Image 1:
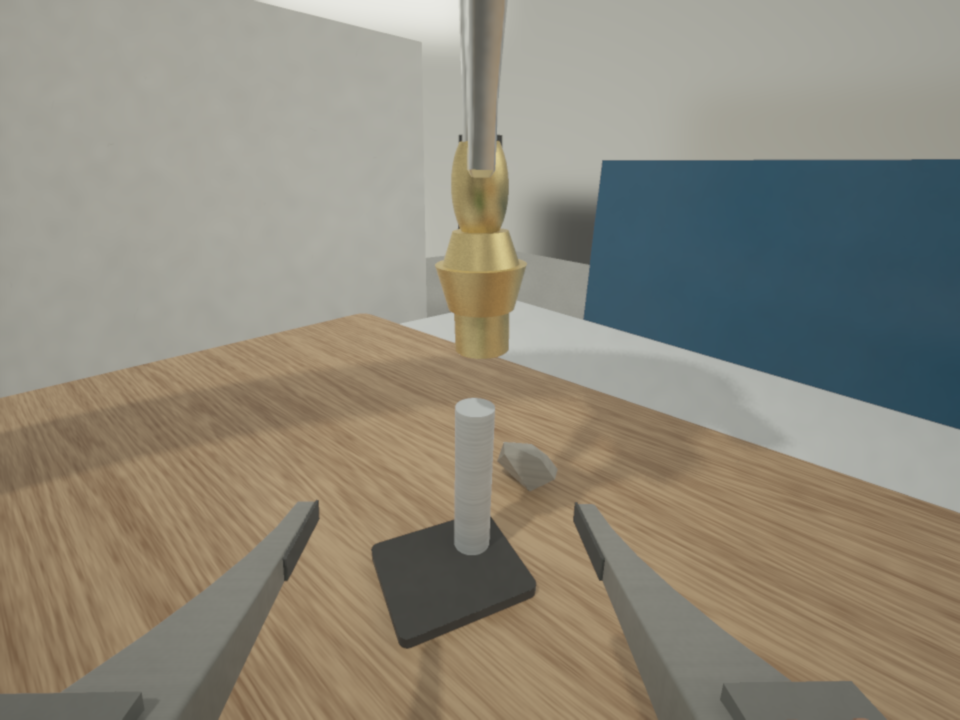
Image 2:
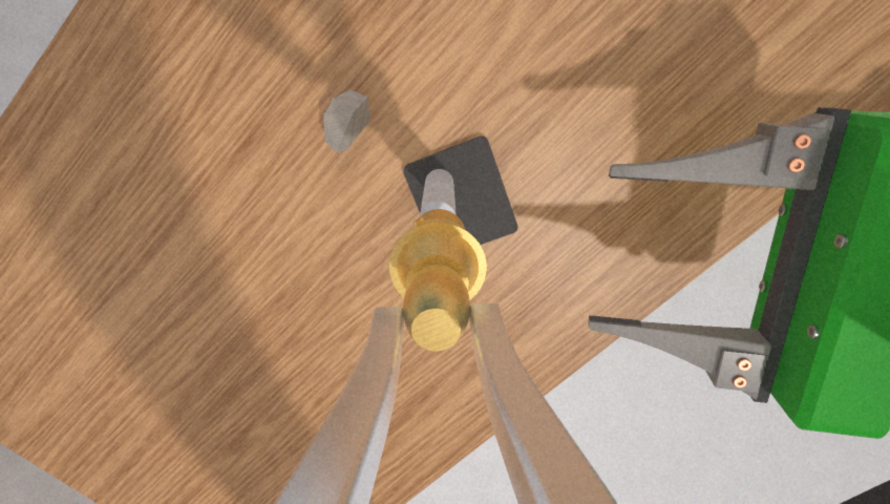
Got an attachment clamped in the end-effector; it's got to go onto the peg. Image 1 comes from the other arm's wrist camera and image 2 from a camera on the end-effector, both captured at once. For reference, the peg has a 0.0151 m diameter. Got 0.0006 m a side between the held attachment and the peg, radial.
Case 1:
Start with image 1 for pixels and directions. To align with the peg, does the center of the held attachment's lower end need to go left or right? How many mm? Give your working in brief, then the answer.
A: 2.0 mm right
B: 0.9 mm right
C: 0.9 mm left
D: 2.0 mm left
Leading end at (482, 349), peg at (475, 407)
Gap along the axis ≈ 23.9 mm
Pushed straight on, it lands at (480, 408)
Its miss has a component of 5.2 px right
Scale that way ≈ 2.64 px/mm
Offset = 5.2 / 2.64 = 2.0 mm
=> D
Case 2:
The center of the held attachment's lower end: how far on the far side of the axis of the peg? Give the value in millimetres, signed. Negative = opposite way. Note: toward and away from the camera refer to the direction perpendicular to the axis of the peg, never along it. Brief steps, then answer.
Image 1: leading end at (482, 349), peg at (475, 407)
Image 2: leading end at (438, 233), peg at (437, 219)
Let g be the gap along the axis, d the offset away from image 1's camera, and s the offset to the right in image 1
s ≈ 2.0 mm
In image 1 it looks 20.8 mm out along the axis: 0.88 g + 0.47 d = 20.8
In image 2 it looks 0.6 mm across the axis (right is positive): -1.0 d + 0.04 s = 0.6
Solving: g = 23.9 mm, d = -0.5 mm
=> -0.5
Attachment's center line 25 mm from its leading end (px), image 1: (481, 279)
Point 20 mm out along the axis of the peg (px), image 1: (476, 358)
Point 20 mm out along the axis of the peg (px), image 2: (437, 235)
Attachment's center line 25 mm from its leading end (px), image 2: (438, 261)
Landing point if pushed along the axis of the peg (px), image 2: (439, 215)
